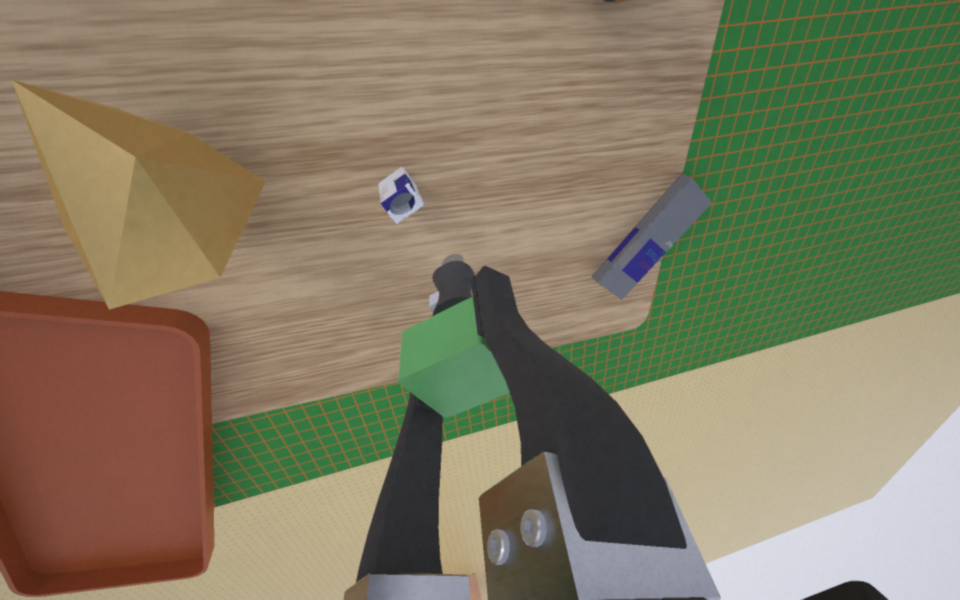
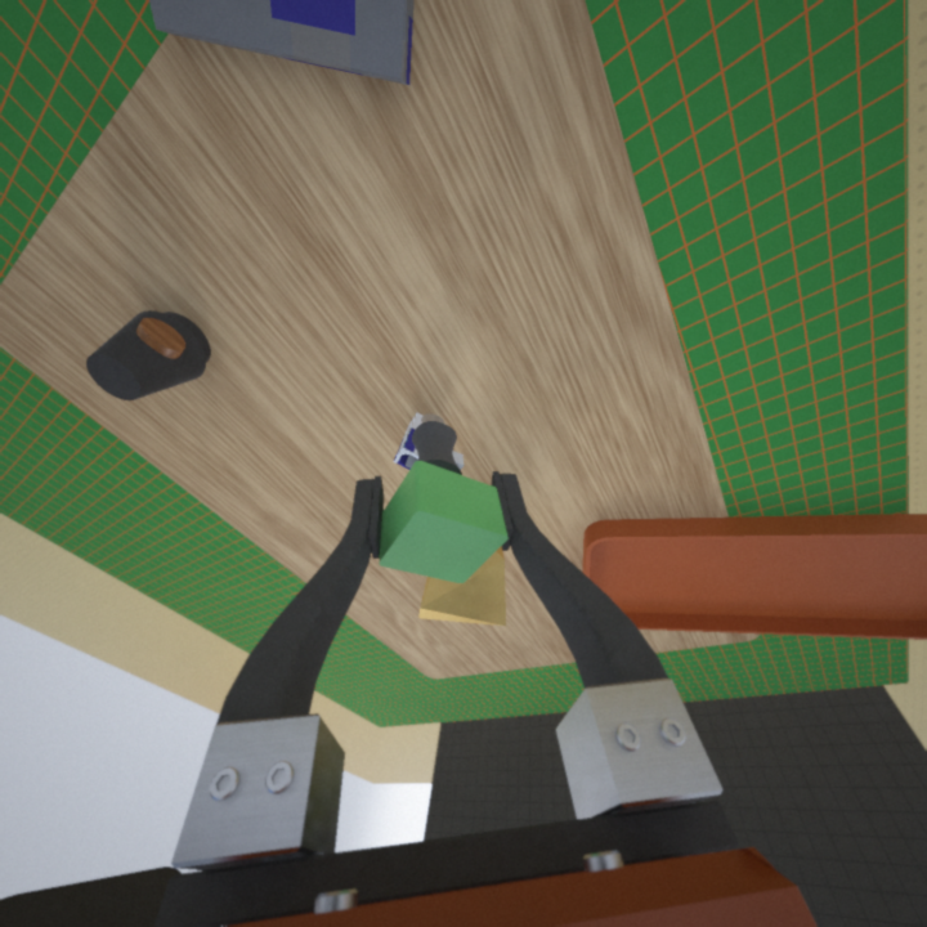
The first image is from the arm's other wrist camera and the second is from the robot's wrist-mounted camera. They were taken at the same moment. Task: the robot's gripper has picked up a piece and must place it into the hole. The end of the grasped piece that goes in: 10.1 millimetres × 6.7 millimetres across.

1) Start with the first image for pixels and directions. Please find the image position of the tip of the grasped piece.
(452, 261)

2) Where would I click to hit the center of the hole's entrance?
(402, 204)

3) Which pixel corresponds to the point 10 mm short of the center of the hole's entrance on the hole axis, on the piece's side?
(405, 212)

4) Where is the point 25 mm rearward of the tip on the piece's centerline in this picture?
(455, 301)

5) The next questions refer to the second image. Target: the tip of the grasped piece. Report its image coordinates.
(433, 421)

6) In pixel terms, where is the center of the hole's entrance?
(410, 462)

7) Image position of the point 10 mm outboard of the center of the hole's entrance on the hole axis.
(405, 476)

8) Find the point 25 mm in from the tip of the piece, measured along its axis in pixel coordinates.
(436, 463)

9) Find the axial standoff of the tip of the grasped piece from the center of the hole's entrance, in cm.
0.55

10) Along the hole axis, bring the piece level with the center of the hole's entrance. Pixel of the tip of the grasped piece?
(435, 413)

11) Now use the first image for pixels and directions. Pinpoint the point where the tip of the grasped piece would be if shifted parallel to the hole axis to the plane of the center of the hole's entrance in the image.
(449, 255)

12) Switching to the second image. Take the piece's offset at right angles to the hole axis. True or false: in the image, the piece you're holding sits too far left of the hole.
False

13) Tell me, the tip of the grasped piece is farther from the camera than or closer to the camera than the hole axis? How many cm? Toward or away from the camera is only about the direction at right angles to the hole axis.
2.95 cm closer

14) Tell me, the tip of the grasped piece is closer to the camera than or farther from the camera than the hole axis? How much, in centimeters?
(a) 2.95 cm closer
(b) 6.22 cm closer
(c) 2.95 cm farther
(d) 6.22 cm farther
a

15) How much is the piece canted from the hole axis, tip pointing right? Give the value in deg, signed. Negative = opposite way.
-14

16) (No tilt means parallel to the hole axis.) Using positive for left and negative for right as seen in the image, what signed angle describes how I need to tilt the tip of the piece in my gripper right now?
-14°

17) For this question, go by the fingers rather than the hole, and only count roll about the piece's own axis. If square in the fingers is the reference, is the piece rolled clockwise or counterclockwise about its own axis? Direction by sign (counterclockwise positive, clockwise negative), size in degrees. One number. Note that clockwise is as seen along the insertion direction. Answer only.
-28
